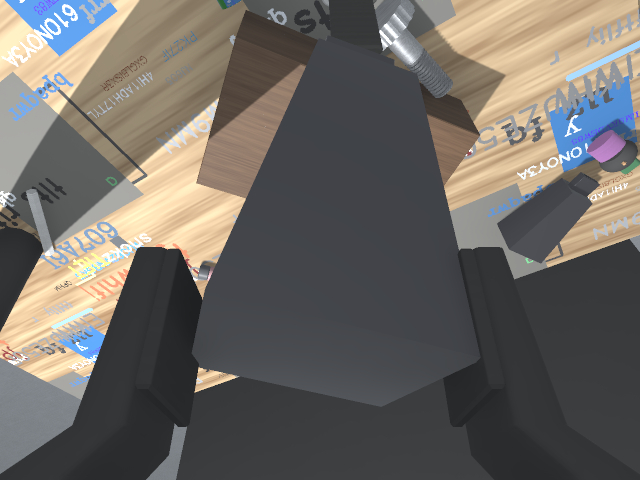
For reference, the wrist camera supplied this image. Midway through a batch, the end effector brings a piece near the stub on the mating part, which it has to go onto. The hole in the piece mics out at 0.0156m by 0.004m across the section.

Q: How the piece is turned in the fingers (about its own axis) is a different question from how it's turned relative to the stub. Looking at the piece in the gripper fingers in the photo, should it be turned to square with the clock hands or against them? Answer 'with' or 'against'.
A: against

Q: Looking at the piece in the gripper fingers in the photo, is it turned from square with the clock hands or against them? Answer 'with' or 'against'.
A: with

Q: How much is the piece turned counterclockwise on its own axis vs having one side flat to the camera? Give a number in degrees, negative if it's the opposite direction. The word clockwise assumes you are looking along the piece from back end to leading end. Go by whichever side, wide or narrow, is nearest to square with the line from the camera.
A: -14.1

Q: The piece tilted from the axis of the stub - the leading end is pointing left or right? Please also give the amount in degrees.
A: right, 9.3 deg

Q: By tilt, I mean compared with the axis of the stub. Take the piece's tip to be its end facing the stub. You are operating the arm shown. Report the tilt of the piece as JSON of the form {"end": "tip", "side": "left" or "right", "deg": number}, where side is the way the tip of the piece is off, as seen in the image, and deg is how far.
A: {"end": "tip", "side": "right", "deg": 9.3}

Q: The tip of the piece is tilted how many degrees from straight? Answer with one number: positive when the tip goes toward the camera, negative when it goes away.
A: +5.1°

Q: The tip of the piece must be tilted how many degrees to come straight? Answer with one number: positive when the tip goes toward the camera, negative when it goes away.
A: -5.1°

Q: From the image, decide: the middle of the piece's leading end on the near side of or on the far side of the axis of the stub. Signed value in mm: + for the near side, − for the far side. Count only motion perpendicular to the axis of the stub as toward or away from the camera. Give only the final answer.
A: 3

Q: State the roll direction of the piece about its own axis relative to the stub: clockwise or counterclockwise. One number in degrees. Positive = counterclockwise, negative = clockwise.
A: -17.6

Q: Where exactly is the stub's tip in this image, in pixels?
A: [357, 51]

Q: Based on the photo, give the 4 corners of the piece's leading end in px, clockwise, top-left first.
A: [327, 34], [395, 59], [384, 80], [319, 57]

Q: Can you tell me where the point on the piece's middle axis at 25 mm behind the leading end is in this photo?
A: [347, 124]

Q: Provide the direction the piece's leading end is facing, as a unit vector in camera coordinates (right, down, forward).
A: [0.13, -0.83, 0.54]

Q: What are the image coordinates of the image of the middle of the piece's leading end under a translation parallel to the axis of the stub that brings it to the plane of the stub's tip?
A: [354, 39]

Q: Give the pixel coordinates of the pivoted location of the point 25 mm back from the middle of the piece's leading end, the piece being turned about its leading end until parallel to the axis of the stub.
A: [364, 114]
